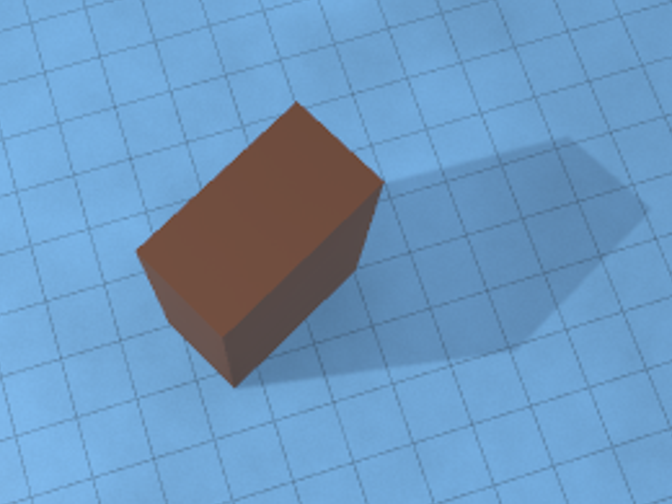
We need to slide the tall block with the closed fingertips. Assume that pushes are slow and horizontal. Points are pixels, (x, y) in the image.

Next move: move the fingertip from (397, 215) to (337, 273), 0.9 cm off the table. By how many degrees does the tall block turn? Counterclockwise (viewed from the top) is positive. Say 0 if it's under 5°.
-15
